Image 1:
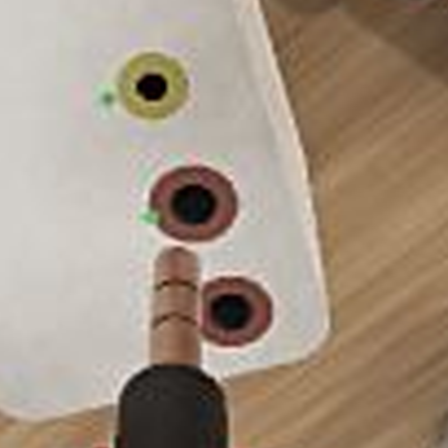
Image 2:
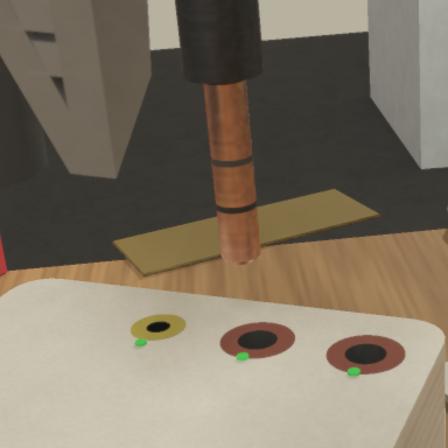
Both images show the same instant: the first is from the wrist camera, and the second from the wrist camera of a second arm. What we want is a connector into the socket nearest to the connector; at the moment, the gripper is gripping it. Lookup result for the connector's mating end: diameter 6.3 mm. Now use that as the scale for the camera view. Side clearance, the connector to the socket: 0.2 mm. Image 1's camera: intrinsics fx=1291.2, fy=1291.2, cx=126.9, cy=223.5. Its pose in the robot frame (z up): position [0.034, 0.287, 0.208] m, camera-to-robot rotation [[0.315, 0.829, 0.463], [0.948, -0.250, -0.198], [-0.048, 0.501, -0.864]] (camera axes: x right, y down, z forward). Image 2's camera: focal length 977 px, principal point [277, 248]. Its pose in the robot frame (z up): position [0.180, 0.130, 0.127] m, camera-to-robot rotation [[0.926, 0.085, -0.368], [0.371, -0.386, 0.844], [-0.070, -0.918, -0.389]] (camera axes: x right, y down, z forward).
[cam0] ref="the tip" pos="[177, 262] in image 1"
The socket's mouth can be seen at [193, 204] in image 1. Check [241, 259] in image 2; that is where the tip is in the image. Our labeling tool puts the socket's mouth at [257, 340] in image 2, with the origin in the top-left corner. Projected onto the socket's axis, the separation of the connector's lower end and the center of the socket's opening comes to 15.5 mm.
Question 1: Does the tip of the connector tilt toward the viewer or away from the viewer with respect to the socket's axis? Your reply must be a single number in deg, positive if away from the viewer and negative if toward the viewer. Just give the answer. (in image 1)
0
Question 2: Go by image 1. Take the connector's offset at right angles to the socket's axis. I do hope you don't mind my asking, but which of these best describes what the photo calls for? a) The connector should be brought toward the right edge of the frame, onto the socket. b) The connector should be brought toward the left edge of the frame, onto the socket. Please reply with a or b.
a
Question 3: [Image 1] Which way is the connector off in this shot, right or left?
It's off to the left.
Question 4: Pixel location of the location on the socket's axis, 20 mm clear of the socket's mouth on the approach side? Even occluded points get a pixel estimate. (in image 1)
[192, 282]
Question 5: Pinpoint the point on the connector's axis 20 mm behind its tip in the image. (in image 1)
[174, 353]
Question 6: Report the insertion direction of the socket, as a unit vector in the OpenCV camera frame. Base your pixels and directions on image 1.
[0.05, -0.50, 0.86]
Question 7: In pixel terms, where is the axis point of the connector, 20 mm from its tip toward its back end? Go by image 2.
[230, 138]
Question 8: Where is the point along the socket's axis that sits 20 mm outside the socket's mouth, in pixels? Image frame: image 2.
[247, 229]
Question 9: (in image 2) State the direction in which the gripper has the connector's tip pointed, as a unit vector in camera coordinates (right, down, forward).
[0.07, 0.92, 0.39]
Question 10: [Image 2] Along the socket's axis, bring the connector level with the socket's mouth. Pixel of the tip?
[249, 344]
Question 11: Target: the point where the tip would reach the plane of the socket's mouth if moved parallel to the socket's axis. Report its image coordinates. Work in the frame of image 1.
[179, 204]
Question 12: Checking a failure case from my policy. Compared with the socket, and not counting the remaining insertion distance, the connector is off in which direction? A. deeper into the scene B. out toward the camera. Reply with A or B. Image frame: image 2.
B
